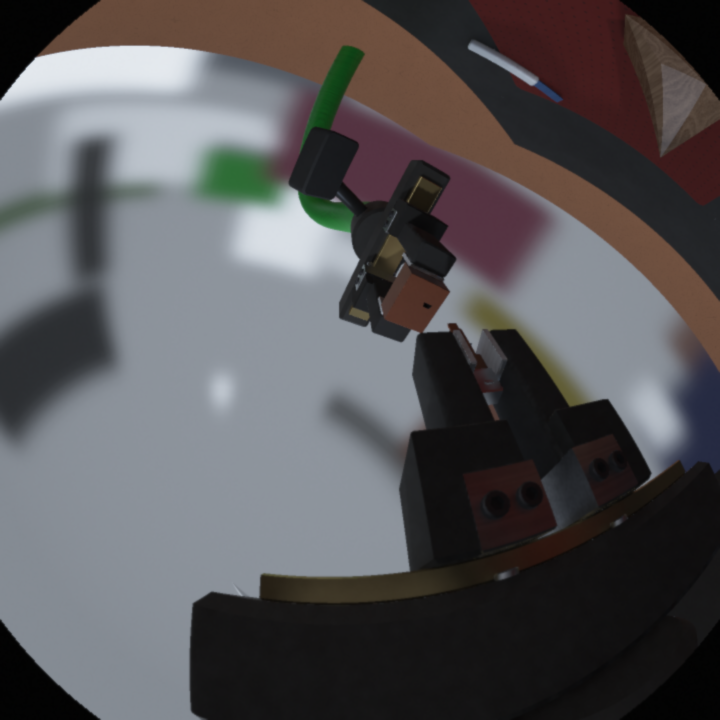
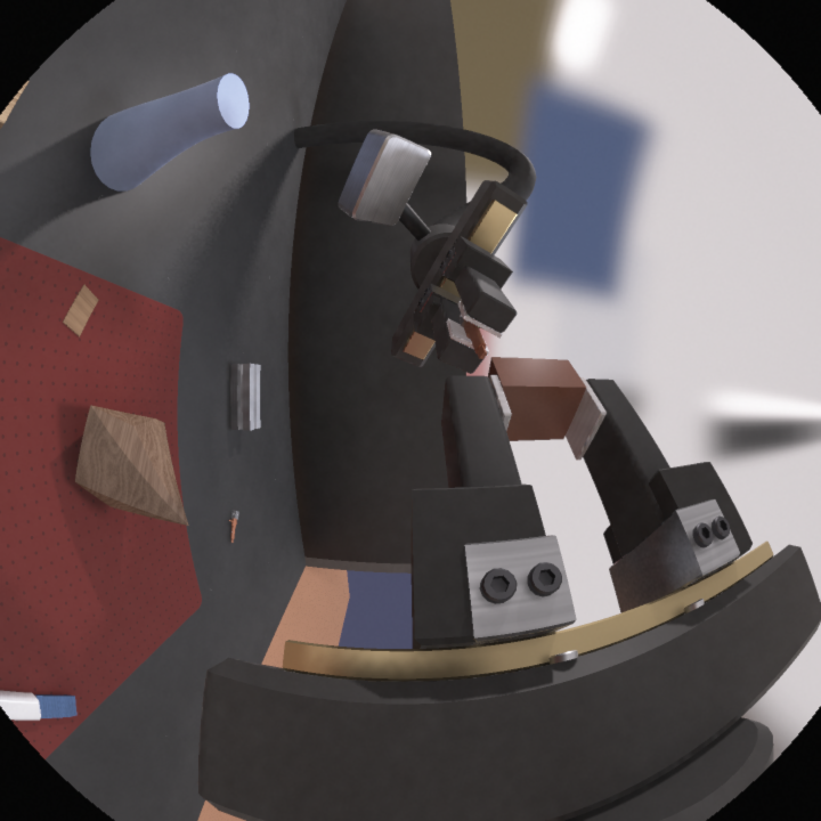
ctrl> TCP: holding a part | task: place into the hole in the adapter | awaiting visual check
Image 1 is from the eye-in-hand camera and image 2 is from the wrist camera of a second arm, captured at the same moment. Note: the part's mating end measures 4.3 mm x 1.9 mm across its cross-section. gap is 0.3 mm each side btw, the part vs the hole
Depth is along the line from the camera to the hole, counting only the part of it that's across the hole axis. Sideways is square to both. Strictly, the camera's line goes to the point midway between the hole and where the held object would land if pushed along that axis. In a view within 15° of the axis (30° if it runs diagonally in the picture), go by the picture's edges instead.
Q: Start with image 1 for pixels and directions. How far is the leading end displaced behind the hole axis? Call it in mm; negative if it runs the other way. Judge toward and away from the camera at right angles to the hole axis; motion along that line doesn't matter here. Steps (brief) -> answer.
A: Image 1: leading end at (451, 324), hole at (426, 305)
Image 2: leading end at (483, 355), hole at (516, 395)
Let g be the gap along the axis, d the offset away from image 1's camera, and s the offset to the right in image 1
s ≈ 6.2 mm
In image 1 it looks 12.1 mm out along the axis: 0.55 g + 0.83 d - 0.03 s = 12.1
In image 2 it looks 21.5 mm out along the axis: 0.69 g - 0.72 d - 0.03 s = 21.5
Solving: g = 27.7 mm, d = -3.6 mm
Final answer: -3.6
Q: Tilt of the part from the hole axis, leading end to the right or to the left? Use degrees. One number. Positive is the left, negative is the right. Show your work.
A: Leading end at (451, 324)
30 mm back along its center line: (476, 371)
If it were straight, that would be at (476, 371)
The difference has a component of 0.6 px to the right
At about 2.73 px/mm, that's 0.6 / 2.73 = 0.2 mm
Its tail end leans asin(0.2 / 30) = 0° that way
Final answer: 0
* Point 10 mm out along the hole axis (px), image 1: (431, 315)
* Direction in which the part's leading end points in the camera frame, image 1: [-0.06, -0.64, 0.76]
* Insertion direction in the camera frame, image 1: [-0.05, -0.65, 0.76]
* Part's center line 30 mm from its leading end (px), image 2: (471, 324)
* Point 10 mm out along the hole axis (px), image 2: (509, 379)
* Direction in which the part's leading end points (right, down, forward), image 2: [0.02, 0.67, -0.74]
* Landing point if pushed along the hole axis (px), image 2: (498, 396)
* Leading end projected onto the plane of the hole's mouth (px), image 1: (434, 295)
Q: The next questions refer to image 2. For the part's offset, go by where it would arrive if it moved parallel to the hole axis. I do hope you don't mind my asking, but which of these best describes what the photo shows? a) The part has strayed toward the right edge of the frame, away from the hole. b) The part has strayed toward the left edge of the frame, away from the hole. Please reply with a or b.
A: b
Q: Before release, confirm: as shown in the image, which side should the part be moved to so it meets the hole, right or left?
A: Right
